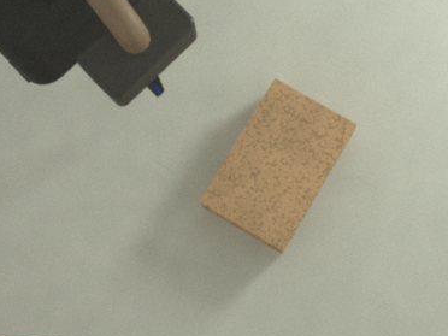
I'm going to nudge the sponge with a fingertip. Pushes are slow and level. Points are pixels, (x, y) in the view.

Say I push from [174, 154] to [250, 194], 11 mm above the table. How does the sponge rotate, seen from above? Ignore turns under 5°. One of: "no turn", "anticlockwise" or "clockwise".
anticlockwise
